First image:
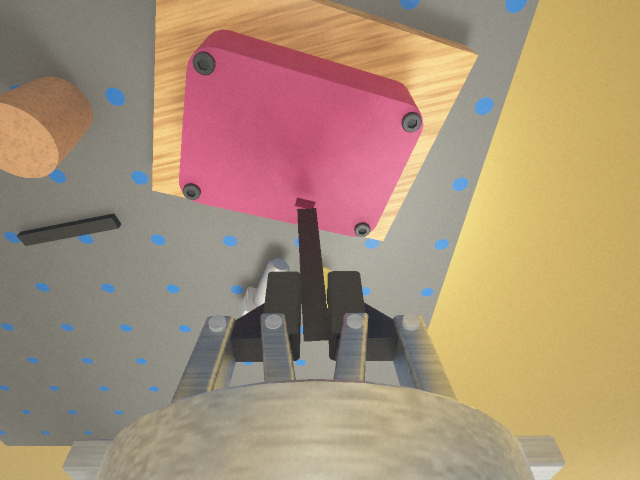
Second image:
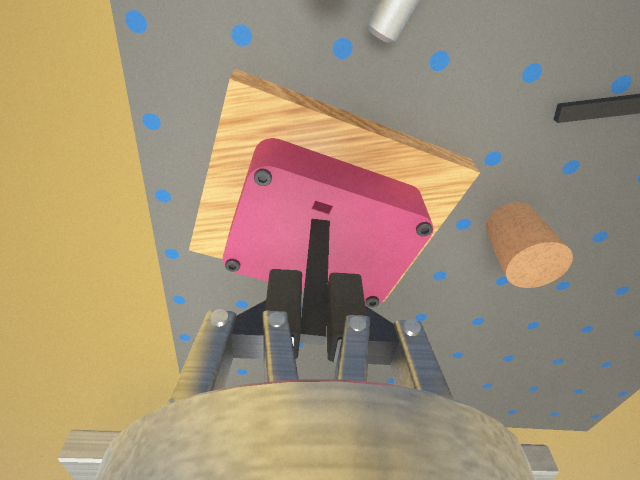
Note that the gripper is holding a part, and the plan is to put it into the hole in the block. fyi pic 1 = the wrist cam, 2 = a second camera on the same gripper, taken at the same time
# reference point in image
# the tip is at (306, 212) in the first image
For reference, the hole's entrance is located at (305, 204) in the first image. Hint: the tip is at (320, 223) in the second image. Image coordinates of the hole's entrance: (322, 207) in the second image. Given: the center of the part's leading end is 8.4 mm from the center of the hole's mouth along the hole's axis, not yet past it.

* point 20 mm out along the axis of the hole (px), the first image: (304, 234)
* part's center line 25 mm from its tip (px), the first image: (310, 257)
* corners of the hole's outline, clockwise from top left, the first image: (297, 198), (315, 202), (312, 210), (294, 206)
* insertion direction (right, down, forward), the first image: [-0.01, -0.64, 0.77]
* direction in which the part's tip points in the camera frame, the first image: [-0.07, -0.66, 0.75]
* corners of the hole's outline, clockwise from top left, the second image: (315, 201), (332, 206), (328, 214), (311, 208)
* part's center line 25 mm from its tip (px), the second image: (317, 264)
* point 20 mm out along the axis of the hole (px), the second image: (323, 238)
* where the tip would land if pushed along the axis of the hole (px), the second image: (319, 211)
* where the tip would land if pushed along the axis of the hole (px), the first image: (307, 200)

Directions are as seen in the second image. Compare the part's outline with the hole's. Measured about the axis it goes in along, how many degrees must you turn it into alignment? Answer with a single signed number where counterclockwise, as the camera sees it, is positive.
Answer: -16 degrees

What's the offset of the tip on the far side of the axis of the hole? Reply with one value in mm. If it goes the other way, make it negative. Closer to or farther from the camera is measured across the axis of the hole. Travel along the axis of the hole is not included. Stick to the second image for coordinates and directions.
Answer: 2

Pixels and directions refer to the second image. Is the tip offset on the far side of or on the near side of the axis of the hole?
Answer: far side

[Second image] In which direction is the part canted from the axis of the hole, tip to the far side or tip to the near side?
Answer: far side

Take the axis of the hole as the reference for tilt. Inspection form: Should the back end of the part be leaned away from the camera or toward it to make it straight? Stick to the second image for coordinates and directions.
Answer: The back end should be leaned 2° away from the camera.

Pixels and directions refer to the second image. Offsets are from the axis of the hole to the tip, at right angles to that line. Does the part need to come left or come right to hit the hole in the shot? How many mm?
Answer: Right, 1 mm

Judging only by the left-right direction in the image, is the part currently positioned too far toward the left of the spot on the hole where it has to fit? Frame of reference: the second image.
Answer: Yes

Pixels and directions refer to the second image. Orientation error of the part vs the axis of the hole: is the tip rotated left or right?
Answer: right
